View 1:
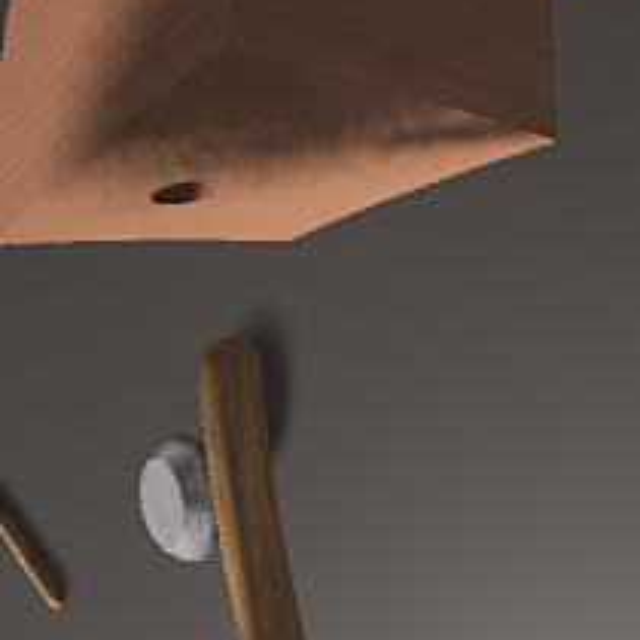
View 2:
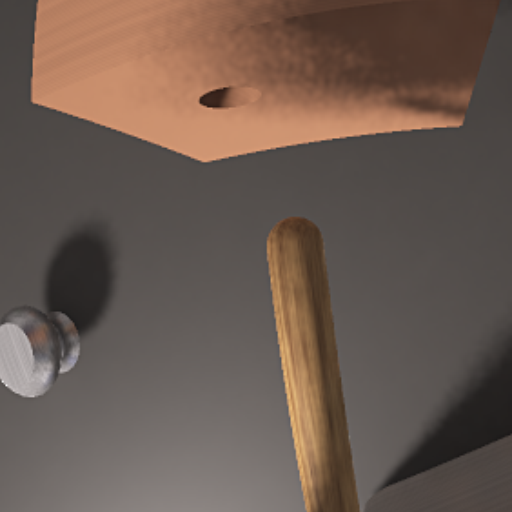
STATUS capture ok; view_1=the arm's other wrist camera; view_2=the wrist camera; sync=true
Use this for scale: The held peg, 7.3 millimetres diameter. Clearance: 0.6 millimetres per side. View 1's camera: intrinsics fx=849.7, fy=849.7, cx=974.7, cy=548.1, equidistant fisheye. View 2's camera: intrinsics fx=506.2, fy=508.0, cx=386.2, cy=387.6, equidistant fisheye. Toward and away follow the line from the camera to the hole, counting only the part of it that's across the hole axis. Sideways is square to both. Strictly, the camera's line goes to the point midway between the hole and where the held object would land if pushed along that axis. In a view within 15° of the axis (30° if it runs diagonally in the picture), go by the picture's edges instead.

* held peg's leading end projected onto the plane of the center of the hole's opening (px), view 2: (280, 87)
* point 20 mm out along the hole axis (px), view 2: (242, 240)
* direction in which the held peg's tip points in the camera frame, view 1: [-0.12, -0.98, -0.17]

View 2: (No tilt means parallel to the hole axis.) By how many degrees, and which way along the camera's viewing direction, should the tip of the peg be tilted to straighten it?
5° toward the camera

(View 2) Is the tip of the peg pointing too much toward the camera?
No

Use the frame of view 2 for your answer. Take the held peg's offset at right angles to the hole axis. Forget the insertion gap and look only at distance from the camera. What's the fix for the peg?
Move it away from the camera.

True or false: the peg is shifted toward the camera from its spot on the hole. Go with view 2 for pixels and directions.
True
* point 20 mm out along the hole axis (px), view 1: (195, 369)
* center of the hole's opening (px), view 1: (184, 193)
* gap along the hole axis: 18.0 mm
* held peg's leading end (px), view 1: (227, 337)
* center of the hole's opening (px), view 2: (230, 97)
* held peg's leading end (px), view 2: (291, 217)
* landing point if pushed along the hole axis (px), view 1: (218, 172)
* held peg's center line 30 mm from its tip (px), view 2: (322, 445)
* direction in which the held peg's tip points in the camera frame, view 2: [-0.12, -0.98, -0.17]
